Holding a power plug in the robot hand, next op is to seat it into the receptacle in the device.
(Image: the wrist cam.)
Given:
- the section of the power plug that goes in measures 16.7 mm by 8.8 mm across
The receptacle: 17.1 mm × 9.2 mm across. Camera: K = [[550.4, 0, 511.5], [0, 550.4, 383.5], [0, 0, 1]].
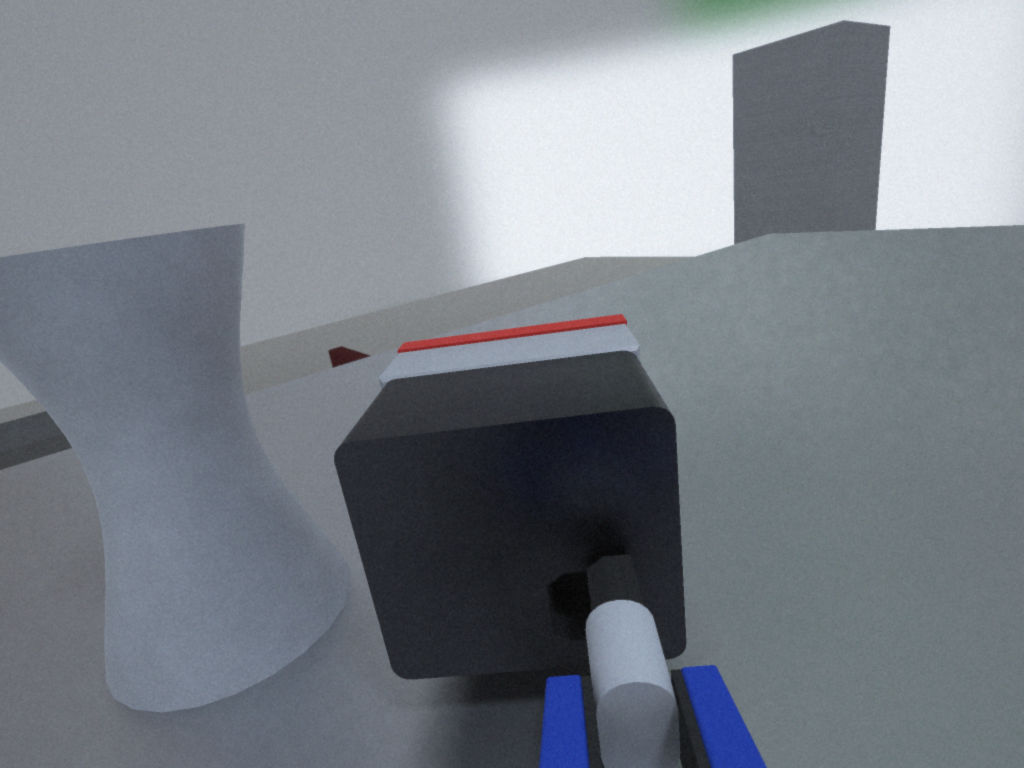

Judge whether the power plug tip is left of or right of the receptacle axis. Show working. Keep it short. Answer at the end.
Tip at (611, 590), receptacle at (573, 607)
Gap along the axis ≈ 1.3 mm
Pushed straight in, it lands at (610, 585)
Its miss has a component of 39.3 px right
Scale that way ≈ 4.88 px/mm
Offset = 39.3 / 4.88 = 8.1 mm
Answer: right
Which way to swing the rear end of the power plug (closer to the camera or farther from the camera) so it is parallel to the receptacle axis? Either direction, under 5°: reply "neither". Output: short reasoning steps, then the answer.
If it were straight, the power plug would be seen about 41° from end-on
It's seen about 41° from end-on
Its rear end leans 41 - 41 = 0°
Answer: neither
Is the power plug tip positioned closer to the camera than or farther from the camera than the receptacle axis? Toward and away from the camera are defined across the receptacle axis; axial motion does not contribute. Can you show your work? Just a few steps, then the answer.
Tip at (611, 590), receptacle at (573, 607)
Gap along the axis ≈ 1.3 mm
Pushed straight in, it lands at (610, 585)
Its miss has a component of 17.6 px closer to the camera
Scale that way ≈ 3.96 px/mm
Offset = 17.6 / 3.96 = 4.4 mm
Answer: closer
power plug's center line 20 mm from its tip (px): (626, 672)
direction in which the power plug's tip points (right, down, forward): [0.04, -0.33, 0.94]
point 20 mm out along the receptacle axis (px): (581, 689)
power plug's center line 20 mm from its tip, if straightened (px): (626, 672)
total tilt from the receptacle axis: 0°
